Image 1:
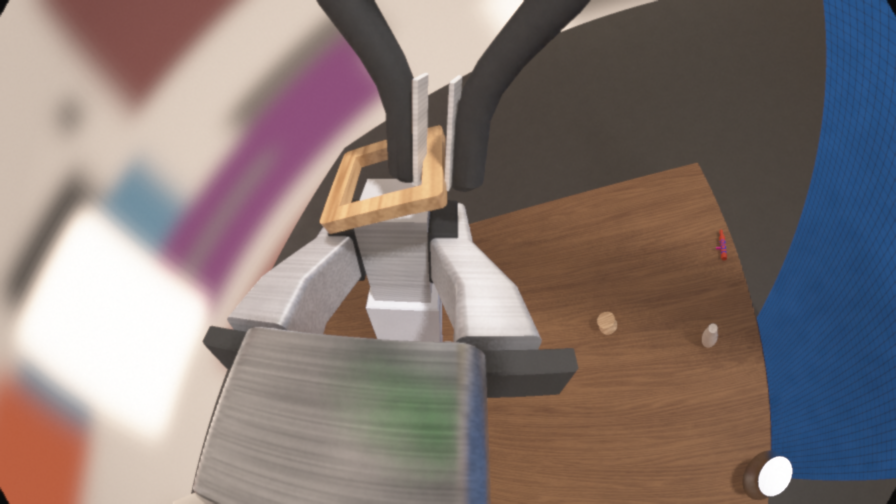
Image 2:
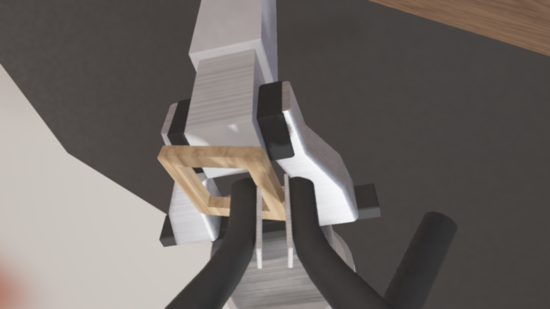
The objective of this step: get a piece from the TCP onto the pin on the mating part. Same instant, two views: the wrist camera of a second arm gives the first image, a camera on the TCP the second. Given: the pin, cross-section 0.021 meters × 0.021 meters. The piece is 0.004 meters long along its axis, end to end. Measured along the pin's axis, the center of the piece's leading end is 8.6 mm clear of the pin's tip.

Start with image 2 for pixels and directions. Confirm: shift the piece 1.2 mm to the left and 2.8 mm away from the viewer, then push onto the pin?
No. That move goes the wrong way. Swing the piece's back end 13 degrees to the right and 10 degrees toward the viewer, pivoting on its leading end. Move the piece 1.2 mm to the left and 2.8 mm toward the viewer. Then guide it straight on.
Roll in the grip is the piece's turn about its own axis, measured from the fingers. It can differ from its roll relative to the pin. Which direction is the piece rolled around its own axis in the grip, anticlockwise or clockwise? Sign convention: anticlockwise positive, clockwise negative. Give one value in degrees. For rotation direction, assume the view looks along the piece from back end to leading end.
16
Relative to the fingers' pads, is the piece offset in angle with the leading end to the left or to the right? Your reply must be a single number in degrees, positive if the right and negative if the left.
15
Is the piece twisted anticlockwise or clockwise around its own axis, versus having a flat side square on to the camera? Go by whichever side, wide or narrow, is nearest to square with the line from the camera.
anticlockwise
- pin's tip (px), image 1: (394, 198)
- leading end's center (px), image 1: (389, 180)
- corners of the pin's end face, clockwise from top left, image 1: (367, 179), (431, 178), (426, 222), (352, 221)
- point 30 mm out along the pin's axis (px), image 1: (383, 102)
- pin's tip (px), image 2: (228, 151)
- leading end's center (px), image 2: (229, 178)
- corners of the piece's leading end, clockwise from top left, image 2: (161, 144), (263, 145), (292, 209), (204, 203)
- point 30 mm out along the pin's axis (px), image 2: (220, 232)
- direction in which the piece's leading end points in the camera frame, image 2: [0.23, -0.79, 0.57]
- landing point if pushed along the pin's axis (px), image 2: (231, 158)
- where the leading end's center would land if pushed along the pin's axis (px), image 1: (393, 204)
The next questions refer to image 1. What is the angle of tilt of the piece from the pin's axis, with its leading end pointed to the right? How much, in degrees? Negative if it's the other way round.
16
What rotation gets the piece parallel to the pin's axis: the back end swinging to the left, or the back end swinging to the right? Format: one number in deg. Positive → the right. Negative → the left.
16
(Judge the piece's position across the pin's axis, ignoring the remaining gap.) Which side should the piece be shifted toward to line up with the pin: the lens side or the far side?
the far side
